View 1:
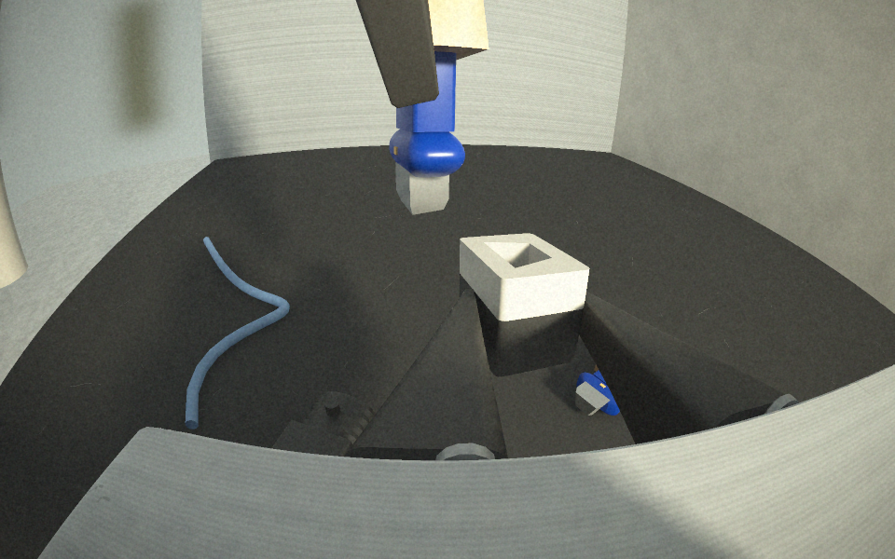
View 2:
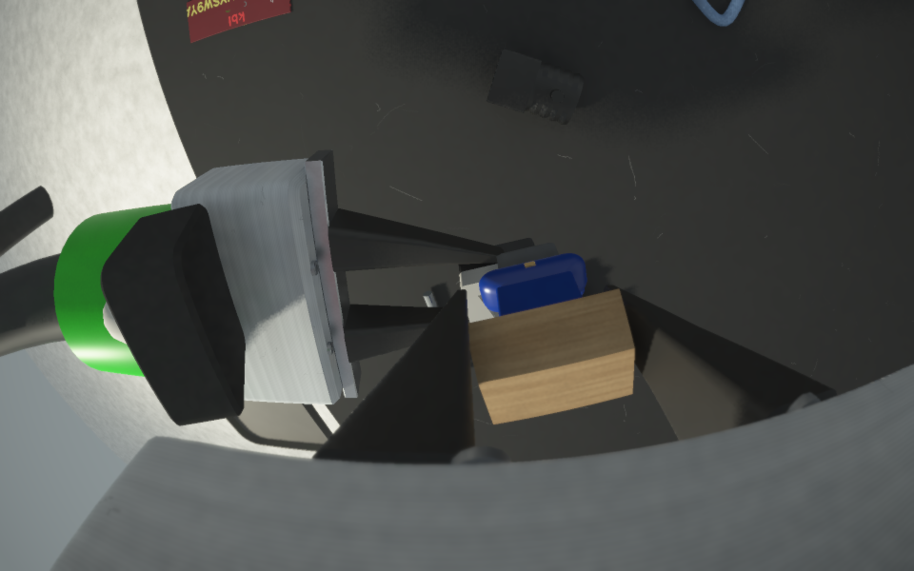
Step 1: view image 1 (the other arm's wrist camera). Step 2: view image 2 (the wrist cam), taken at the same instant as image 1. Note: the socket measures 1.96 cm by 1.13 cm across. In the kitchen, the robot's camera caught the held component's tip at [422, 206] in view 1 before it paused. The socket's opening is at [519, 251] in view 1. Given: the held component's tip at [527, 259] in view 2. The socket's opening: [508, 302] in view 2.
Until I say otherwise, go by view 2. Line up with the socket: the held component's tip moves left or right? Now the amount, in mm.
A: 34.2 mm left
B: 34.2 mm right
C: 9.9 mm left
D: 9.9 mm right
C
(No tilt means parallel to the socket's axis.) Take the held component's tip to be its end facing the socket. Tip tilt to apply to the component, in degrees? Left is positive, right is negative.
+3°
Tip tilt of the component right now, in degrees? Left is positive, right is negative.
-3°
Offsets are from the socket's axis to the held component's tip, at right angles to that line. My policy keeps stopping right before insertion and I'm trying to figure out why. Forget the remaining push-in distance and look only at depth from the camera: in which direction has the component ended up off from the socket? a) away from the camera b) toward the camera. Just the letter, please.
b
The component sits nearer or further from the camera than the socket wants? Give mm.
Nearer, 20.7 mm.
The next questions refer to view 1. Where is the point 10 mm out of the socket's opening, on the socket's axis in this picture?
[521, 210]
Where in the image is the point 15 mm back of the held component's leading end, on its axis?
[422, 141]
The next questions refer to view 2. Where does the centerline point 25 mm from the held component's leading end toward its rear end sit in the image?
[540, 310]
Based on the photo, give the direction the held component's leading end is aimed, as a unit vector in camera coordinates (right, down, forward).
[0.02, -0.53, 0.85]
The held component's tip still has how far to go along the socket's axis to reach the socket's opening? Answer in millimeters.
10.6 mm
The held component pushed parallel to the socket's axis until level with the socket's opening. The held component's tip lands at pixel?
[520, 243]
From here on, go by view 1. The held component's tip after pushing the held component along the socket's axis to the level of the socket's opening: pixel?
[423, 249]
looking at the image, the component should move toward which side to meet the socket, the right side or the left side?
the right side
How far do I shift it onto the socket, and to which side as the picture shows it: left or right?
23.0 mm to the right
